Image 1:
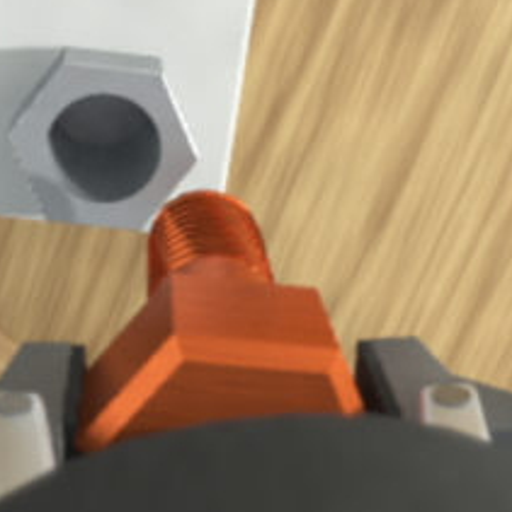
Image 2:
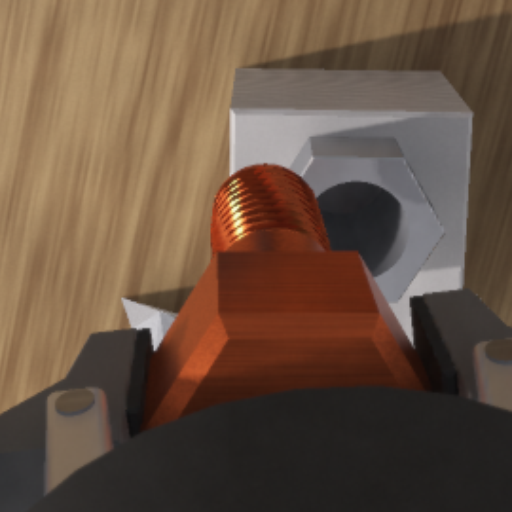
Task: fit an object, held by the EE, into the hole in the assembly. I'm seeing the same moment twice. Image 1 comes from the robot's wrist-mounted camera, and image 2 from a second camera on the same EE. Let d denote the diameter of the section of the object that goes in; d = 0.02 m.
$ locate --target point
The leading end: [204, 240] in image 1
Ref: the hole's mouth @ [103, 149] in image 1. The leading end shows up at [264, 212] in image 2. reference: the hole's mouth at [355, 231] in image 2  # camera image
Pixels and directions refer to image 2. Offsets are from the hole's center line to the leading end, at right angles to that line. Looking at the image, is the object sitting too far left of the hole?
Yes
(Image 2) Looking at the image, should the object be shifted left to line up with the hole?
No
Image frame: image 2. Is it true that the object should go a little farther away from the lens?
Yes
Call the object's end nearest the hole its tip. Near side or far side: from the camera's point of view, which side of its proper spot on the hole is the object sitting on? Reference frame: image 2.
Near side
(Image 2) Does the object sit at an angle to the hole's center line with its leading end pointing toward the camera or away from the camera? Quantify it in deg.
1 deg toward
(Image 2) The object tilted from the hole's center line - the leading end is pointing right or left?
left
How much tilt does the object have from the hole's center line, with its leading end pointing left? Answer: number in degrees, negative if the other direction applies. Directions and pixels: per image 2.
3
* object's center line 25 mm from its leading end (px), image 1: [212, 302]
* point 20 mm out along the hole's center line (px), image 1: [104, 186]
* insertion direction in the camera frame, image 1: [-0.05, -0.21, 0.98]
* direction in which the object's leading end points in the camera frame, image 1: [0.00, -0.19, 0.98]
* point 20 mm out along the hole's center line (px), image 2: [366, 275]
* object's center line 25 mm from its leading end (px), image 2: [272, 273]
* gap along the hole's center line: 15 mm
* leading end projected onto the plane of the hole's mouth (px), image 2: [264, 183]
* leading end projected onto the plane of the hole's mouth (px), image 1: [195, 209]
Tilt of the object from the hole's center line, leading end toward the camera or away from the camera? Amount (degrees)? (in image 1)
1 deg away
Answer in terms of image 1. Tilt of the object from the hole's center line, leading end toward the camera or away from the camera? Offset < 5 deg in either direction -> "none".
none
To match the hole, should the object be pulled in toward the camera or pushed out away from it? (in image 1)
Pulled in
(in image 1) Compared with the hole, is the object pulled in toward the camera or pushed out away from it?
Pushed out
